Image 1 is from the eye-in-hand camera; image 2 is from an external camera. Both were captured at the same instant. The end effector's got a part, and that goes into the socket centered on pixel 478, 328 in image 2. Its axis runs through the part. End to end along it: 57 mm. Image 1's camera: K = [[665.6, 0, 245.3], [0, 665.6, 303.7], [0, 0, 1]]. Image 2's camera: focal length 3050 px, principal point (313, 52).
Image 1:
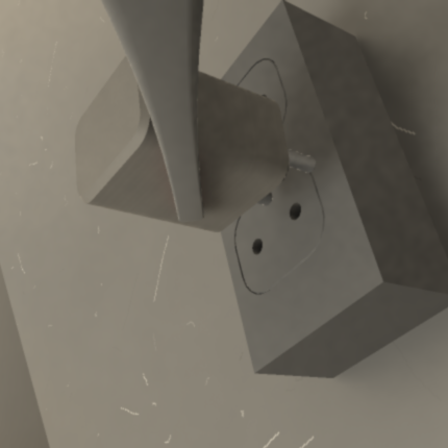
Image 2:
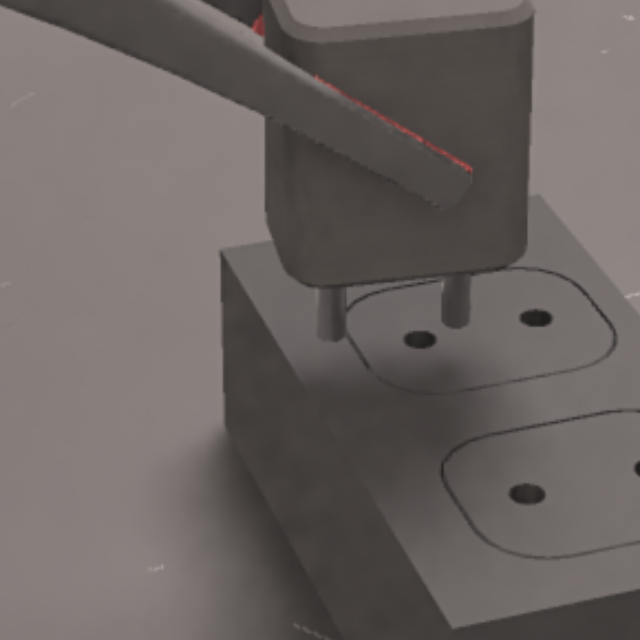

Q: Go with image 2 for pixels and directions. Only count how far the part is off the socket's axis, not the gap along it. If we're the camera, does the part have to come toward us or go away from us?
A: away from us

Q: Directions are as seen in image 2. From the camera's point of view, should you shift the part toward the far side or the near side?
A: The far side

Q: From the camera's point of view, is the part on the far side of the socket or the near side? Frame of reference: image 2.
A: The near side

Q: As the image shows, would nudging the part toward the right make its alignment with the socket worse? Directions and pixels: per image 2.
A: No

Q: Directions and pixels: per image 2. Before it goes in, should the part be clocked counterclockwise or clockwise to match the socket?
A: counterclockwise

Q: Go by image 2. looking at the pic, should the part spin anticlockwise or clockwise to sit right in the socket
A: anticlockwise
